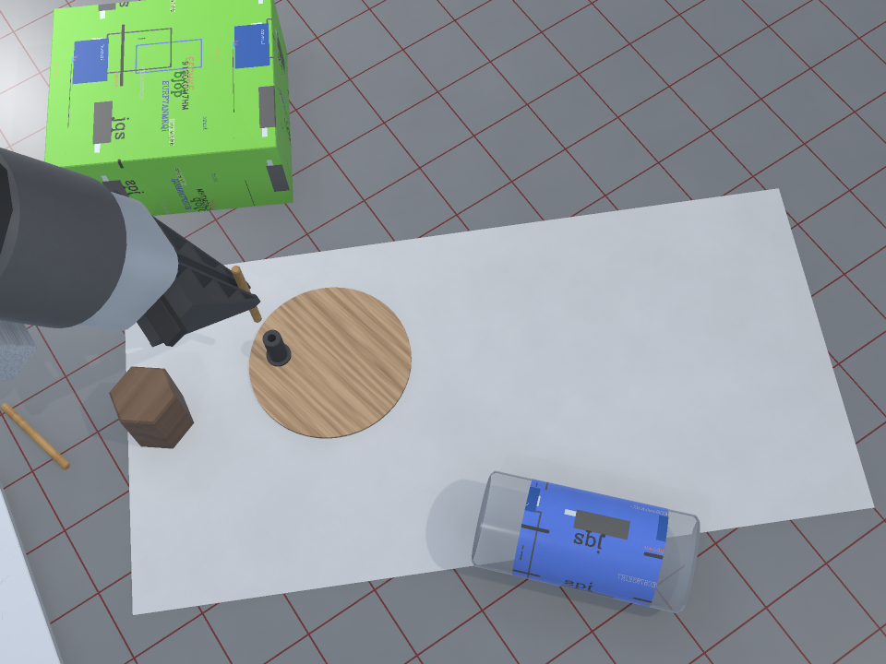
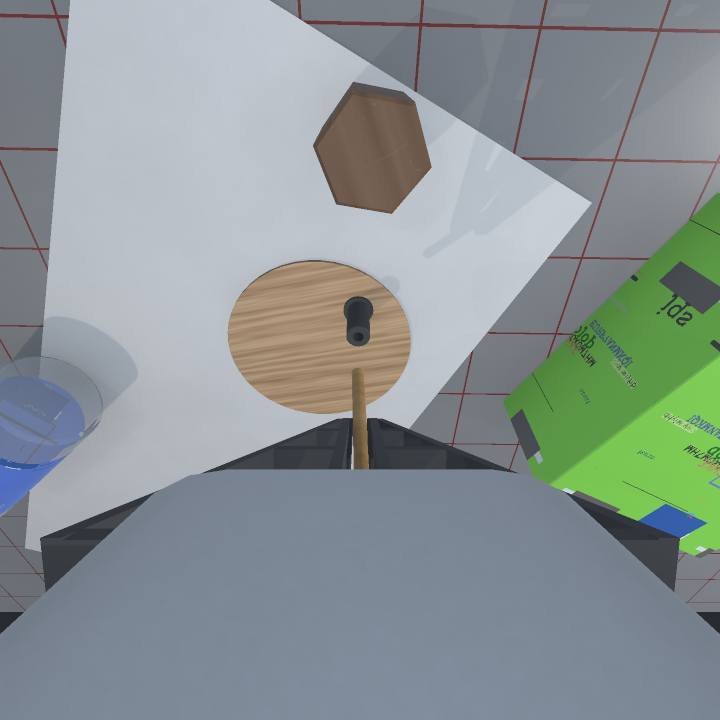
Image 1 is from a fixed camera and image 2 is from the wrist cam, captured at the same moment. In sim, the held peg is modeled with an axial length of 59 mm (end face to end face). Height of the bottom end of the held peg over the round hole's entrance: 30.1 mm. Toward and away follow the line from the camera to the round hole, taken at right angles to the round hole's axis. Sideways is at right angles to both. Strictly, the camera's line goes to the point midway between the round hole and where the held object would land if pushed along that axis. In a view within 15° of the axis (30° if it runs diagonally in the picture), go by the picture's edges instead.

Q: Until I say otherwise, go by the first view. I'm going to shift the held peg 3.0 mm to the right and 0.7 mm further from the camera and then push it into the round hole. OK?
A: Yes. It's already straight, so go ahead.
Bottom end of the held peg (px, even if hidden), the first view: (257, 319)
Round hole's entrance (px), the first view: (271, 338)
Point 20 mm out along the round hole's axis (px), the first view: (265, 323)
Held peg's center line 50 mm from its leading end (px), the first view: (239, 276)
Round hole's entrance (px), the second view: (358, 336)
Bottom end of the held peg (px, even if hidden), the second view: (357, 371)
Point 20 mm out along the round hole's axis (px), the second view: (358, 362)
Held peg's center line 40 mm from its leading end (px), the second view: (360, 448)
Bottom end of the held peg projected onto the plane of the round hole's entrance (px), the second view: (357, 331)
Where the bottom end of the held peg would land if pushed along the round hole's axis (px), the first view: (267, 341)

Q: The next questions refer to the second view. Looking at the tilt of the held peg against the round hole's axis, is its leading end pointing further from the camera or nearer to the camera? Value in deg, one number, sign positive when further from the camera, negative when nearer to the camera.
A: 0

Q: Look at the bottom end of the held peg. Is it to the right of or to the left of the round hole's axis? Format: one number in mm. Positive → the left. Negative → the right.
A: 0.1
